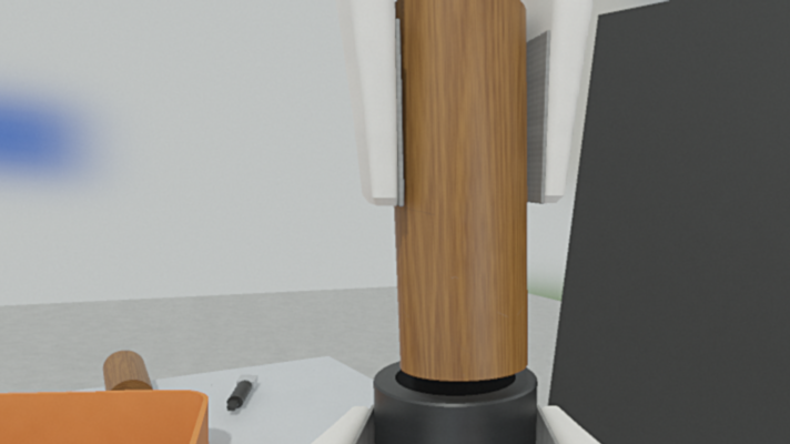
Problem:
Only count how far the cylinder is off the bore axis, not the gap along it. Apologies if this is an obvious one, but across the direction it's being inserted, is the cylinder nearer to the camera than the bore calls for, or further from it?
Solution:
nearer
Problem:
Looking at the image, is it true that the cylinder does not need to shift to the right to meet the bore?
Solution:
Yes
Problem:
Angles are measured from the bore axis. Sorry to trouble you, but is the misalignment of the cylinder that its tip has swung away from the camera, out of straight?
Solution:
No
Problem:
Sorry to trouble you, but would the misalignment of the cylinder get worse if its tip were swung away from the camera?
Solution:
No
